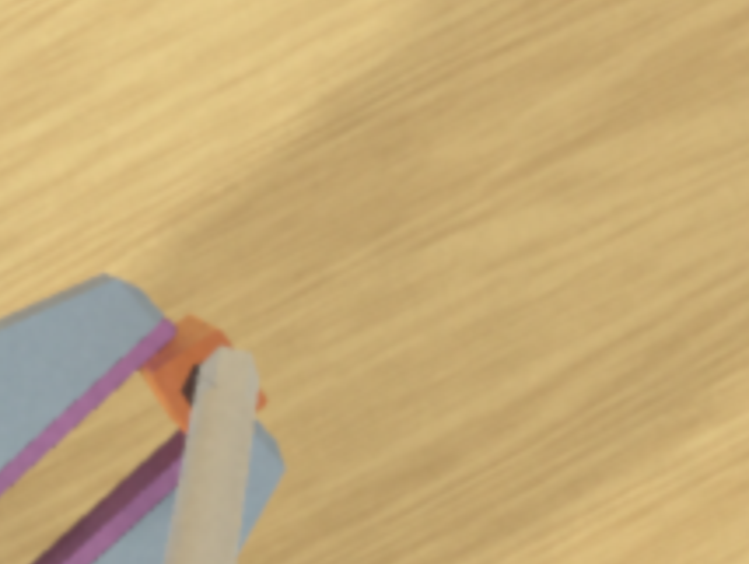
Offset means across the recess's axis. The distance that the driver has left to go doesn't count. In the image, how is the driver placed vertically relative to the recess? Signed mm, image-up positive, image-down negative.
+2.7 mm
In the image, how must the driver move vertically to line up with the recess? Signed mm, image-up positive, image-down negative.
-2.7 mm
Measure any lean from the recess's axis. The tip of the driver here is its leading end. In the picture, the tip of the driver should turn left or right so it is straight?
left
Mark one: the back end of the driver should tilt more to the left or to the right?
right
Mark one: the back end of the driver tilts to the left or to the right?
left
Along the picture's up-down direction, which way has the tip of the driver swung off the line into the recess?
Upward
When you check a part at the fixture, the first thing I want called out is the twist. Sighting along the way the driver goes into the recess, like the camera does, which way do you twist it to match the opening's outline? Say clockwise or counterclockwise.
counterclockwise
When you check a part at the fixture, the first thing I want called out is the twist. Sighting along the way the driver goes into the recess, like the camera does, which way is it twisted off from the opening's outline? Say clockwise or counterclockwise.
clockwise
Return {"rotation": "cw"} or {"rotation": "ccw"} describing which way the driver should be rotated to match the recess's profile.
{"rotation": "ccw"}
